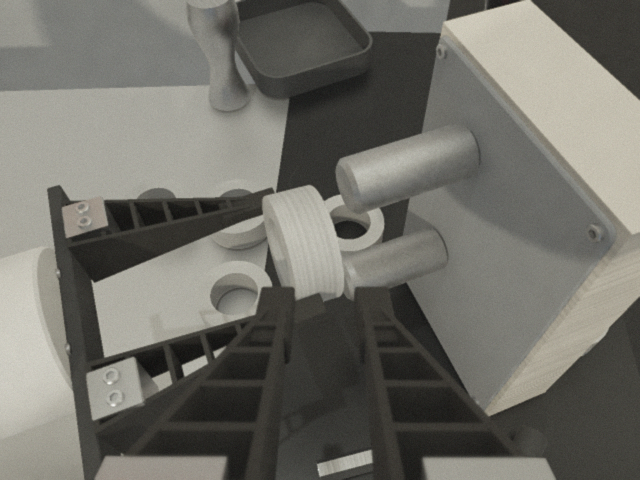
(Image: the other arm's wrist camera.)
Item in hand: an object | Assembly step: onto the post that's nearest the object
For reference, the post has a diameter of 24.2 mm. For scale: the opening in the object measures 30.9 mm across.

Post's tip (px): (344, 188)
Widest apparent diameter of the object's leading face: 115 px
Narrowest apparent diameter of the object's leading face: 26 px
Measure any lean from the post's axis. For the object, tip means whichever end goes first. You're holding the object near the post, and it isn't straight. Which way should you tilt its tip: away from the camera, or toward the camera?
toward
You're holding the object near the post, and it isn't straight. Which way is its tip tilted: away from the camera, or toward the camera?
away
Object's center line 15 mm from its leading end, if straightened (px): (290, 252)
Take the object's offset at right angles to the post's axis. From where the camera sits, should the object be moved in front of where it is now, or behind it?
in front
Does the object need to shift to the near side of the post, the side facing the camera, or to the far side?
near
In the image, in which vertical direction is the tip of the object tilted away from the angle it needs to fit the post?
Down
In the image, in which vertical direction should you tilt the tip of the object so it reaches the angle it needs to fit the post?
Up
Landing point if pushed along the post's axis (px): (350, 231)
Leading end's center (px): (323, 241)
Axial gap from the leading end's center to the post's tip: 12.8 mm
